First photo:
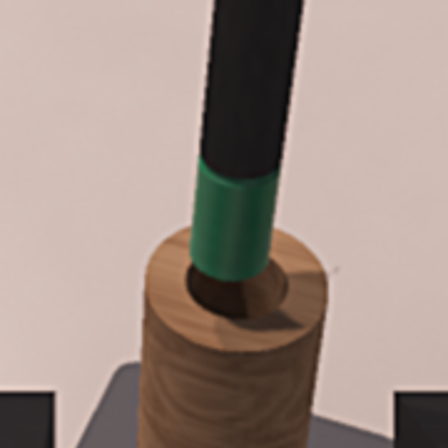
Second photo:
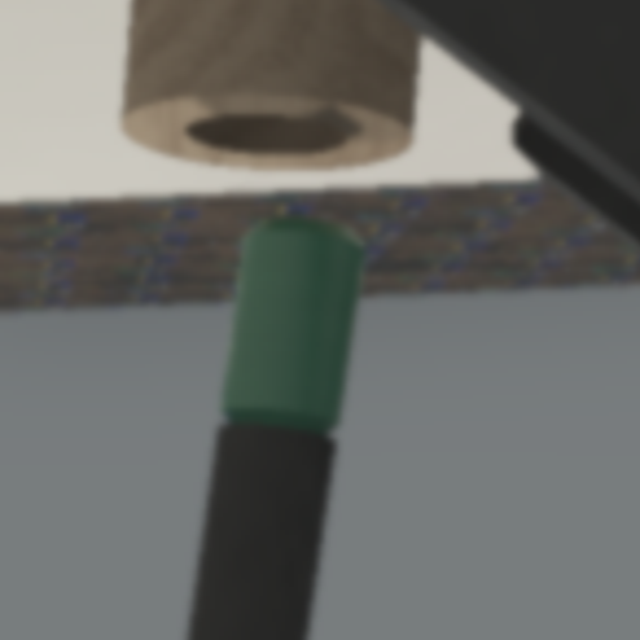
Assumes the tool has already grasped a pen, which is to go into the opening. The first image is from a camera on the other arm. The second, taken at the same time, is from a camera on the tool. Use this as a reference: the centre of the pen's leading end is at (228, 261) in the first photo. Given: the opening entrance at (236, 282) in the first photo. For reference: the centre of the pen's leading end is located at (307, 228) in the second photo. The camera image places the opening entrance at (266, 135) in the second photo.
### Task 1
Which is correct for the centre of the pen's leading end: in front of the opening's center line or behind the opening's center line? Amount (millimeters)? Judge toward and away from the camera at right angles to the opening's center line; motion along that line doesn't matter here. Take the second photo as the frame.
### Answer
0.4 mm behind

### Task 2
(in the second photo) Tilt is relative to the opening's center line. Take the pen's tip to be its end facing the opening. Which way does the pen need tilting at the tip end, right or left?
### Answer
Left

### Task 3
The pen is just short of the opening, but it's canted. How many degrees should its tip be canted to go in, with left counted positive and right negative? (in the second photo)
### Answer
+3.5°

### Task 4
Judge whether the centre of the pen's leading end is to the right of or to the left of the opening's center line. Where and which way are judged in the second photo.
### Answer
Right

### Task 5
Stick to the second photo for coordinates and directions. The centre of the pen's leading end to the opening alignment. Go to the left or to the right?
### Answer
Left
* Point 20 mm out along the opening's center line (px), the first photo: (251, 124)
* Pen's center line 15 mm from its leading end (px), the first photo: (243, 134)
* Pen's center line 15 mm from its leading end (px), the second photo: (272, 467)
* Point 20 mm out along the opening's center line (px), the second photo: (239, 456)
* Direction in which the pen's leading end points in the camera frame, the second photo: [0.14, -0.99, -0.05]
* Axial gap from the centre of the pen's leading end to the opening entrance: 5.5 mm
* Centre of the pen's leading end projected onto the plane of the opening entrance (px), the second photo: (315, 139)
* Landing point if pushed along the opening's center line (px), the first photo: (224, 302)

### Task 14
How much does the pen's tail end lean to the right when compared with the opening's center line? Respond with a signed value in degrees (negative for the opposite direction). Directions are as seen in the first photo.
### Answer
1.2

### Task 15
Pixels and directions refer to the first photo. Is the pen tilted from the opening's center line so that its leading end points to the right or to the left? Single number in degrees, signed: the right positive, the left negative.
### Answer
-1.2
